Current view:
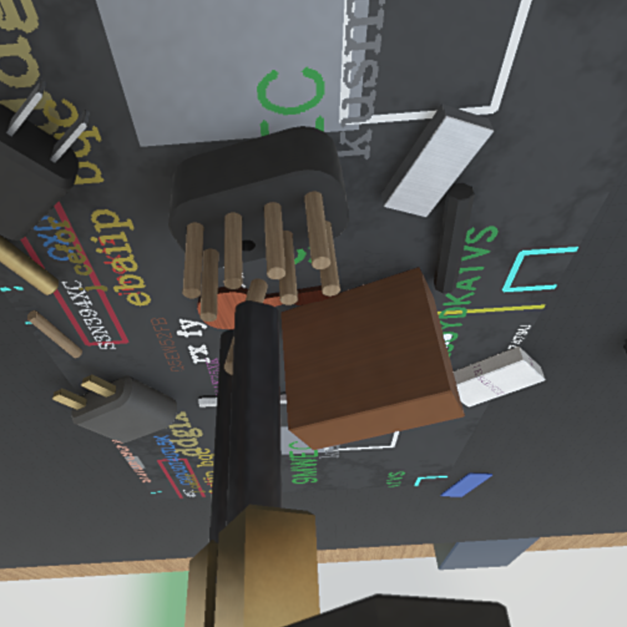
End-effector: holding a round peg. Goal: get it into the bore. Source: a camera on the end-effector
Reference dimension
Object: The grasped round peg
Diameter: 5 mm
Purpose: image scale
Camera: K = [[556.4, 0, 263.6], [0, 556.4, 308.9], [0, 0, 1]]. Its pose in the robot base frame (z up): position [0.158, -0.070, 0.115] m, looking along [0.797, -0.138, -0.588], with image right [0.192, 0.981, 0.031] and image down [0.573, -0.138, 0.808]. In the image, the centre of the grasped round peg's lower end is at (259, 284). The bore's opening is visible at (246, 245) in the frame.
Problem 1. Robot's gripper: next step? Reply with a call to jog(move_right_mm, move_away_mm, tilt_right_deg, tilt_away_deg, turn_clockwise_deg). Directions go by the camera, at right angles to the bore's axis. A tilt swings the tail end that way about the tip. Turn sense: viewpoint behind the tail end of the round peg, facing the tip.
jog(-3.4, 3.8, 12, 11, 0)
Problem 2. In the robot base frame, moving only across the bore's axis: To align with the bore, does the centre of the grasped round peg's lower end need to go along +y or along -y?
-y
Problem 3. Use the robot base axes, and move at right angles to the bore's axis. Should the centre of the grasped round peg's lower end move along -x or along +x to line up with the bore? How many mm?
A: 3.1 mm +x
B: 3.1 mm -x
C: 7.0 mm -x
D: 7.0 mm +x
A
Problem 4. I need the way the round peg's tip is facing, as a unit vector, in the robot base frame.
[0.23, 0.17, -0.96]
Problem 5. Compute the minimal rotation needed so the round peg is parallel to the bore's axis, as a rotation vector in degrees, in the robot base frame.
[-10, 13, 0]
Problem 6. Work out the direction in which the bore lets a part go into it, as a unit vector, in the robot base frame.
[0.00, 0.00, -1.00]
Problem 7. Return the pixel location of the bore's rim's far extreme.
(247, 251)
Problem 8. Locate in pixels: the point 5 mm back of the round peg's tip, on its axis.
(255, 295)
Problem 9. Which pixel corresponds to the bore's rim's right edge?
(255, 245)
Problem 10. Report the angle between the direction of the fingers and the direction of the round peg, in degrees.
15.2°
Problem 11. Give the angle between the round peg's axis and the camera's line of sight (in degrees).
41.4°
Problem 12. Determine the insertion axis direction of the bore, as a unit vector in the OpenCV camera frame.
[-0.03, -0.81, 0.59]
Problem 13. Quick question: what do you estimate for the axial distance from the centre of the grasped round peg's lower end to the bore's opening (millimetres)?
18.9 mm
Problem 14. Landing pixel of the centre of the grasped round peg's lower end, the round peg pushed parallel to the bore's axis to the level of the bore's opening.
(257, 236)
